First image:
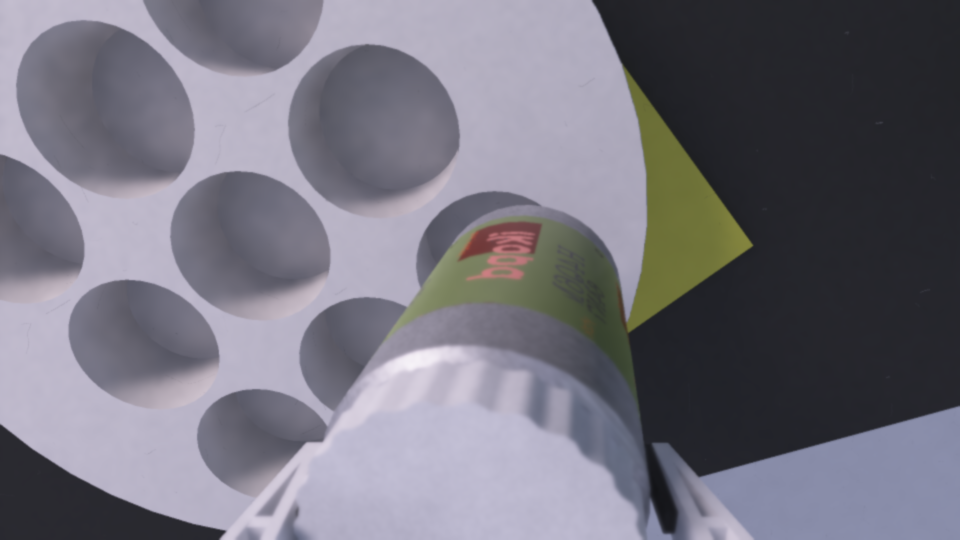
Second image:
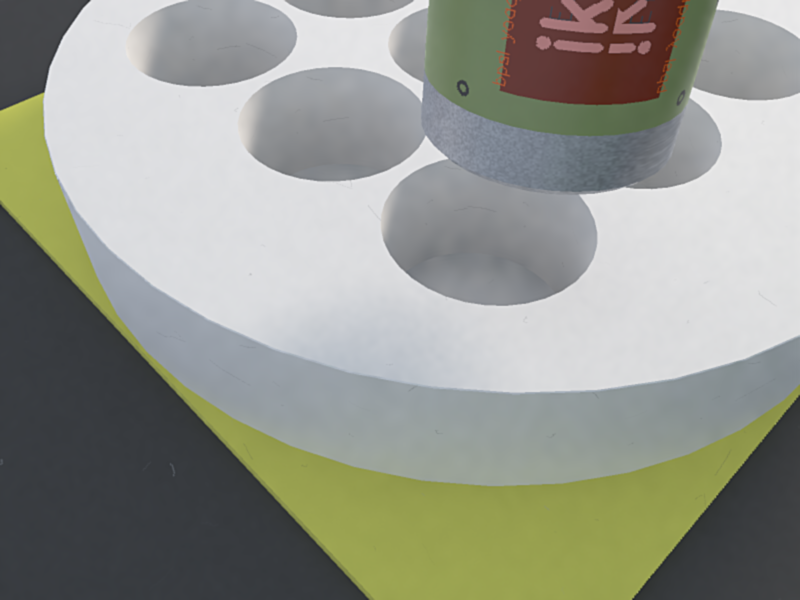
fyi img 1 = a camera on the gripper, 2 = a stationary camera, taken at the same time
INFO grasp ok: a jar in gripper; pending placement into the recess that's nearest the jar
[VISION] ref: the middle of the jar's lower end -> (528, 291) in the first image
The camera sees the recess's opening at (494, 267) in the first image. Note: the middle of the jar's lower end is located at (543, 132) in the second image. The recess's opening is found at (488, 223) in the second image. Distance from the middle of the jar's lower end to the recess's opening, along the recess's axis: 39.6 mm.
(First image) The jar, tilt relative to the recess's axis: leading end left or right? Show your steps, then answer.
Leading end at (528, 291)
50 mm back along its center line: (510, 365)
If it were straight, that would be at (541, 373)
The difference has a component of 30.3 px left
At about 3.99 px/mm, that's 30.3 / 3.99 = 7.6 mm
Its tail end leans asin(7.6 / 50) = 9° that way, so its leading end points right
Answer: Right
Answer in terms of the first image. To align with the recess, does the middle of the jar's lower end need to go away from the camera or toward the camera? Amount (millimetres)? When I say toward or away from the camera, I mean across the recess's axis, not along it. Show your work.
The first image: leading end at (528, 291), recess at (494, 267)
The second image: leading end at (543, 132), recess at (488, 223)
Let g be the gap along the axis, d the offset away from the first image's camera, and s the offset to the right in the first image
s ≈ 11.5 mm
In the first image it looks 8.2 mm out along the axis: 0.37 g + 0.93 d - 0.06 s = 8.2
In the second image it looks 23.2 mm out along the axis: 0.73 g - 0.23 d - 0.64 s = 23.2
Solving: g = 39.9 mm, d = -6.3 mm
Answer: 6.3 mm away
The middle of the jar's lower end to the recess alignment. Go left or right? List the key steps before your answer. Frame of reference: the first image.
Leading end at (528, 291), recess at (494, 267)
Gap along the axis ≈ 39.6 mm
Pushed straight in, it lands at (522, 249)
Its miss has a component of 29.2 px right
Scale that way ≈ 2.55 px/mm
Offset = 29.2 / 2.55 = 11.5 mm
Answer: Left
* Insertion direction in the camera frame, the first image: [0.00, -0.39, 0.92]
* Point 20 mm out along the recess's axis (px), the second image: (496, 169)
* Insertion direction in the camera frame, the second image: [-0.02, 0.66, 0.76]
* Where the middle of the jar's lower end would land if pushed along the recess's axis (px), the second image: (520, 249)
